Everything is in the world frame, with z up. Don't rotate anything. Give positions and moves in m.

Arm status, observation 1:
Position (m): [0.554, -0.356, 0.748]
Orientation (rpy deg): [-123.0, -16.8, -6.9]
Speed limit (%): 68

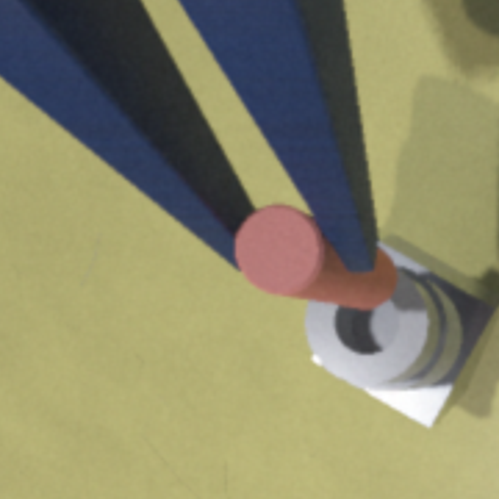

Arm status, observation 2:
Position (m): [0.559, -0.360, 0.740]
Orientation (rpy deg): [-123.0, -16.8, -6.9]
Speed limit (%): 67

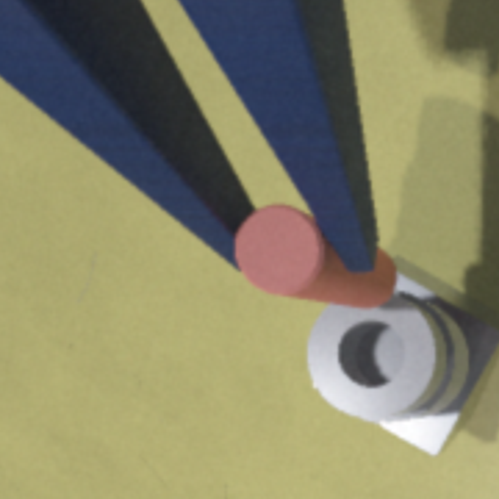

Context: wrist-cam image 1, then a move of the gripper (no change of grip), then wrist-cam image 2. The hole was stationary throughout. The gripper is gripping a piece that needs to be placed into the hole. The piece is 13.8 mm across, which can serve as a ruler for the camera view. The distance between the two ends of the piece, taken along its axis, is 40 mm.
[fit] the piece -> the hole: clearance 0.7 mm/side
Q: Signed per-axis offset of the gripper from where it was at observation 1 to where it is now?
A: [0.005, -0.004, -0.008]
